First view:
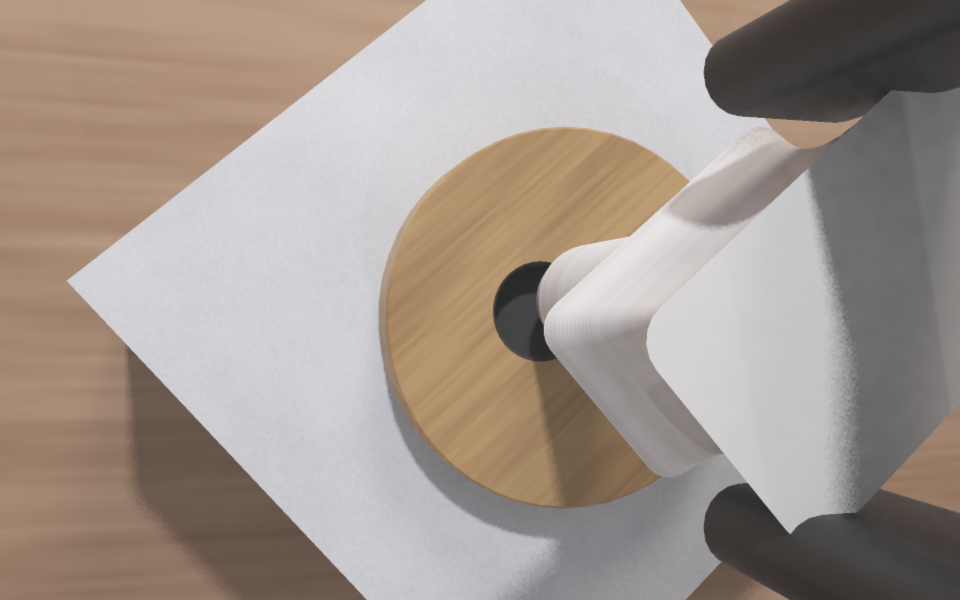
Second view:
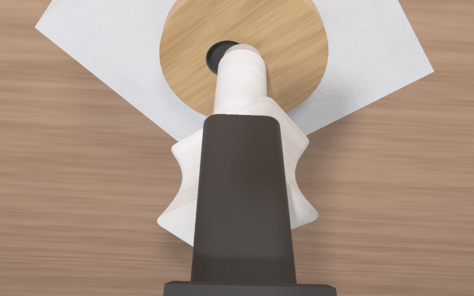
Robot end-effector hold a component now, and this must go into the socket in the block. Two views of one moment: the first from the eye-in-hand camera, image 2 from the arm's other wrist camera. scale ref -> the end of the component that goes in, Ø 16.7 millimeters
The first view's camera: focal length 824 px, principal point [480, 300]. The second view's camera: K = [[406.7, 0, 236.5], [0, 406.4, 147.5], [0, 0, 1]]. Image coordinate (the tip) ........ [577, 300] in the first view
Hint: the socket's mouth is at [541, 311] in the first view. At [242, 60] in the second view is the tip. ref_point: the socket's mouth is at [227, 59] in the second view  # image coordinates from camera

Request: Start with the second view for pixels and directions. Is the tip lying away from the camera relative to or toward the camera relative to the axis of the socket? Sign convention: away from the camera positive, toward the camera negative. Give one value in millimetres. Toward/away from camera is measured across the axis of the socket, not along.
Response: -1.8
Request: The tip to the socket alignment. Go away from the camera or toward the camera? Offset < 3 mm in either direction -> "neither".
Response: neither
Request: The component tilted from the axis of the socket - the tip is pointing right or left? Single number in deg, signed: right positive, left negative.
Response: 2
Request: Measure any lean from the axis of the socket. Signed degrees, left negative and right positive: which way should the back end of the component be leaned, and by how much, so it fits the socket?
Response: +2°
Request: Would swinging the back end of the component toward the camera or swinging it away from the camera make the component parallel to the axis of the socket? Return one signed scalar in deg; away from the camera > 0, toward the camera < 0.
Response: 0
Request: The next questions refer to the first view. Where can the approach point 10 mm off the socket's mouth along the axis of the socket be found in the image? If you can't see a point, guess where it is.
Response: [560, 312]
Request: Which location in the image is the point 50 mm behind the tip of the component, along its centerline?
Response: [713, 299]
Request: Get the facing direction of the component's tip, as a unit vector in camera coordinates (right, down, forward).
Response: [-0.23, 0.00, 0.97]
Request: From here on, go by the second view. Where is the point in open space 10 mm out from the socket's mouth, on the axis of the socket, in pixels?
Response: [227, 73]
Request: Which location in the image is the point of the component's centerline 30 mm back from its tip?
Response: [240, 106]
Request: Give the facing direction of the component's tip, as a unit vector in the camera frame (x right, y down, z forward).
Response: [0.03, -0.72, 0.69]
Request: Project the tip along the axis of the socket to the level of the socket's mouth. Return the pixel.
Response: [242, 56]
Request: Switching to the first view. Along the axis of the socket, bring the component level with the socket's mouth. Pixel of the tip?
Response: [571, 300]
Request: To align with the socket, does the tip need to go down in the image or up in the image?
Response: down
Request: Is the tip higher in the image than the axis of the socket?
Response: yes
